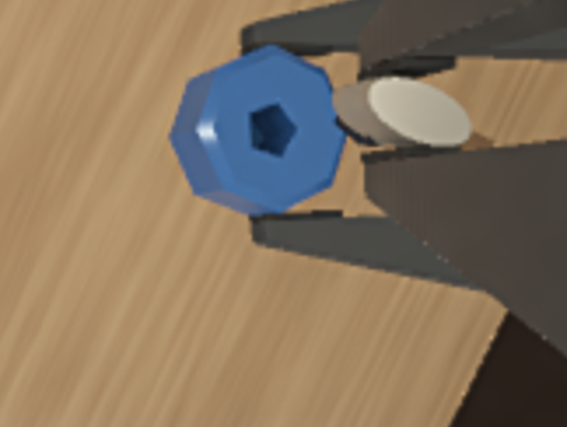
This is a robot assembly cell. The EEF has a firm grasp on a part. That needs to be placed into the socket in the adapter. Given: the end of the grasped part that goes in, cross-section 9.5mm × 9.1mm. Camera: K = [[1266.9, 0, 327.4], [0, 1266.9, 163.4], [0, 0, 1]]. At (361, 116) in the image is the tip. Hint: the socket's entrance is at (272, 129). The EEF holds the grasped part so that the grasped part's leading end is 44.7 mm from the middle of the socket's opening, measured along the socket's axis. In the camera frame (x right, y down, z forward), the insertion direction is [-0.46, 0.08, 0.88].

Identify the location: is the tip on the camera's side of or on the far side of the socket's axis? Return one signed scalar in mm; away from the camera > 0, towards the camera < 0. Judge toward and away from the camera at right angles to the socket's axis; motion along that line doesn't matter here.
-4.6

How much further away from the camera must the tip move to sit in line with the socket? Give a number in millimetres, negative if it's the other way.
4.6

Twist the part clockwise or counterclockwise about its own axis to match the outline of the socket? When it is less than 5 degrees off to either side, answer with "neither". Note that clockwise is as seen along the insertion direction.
counterclockwise

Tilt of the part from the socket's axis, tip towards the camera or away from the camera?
away

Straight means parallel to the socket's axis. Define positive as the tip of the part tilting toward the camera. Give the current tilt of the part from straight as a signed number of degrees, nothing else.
-20
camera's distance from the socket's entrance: 26.0 cm
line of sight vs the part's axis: 10 degrees
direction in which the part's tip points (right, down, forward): [-0.15, -0.02, 0.99]
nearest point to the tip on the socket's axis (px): (381, 102)
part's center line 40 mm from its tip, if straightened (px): (495, 85)
